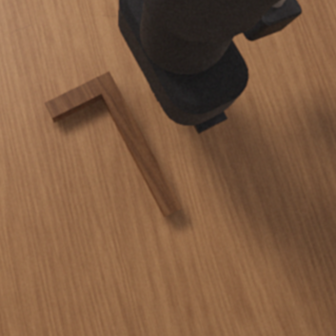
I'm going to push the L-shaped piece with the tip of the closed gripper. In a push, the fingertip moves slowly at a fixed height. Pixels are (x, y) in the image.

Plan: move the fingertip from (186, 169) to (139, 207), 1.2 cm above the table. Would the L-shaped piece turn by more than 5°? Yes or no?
Yes
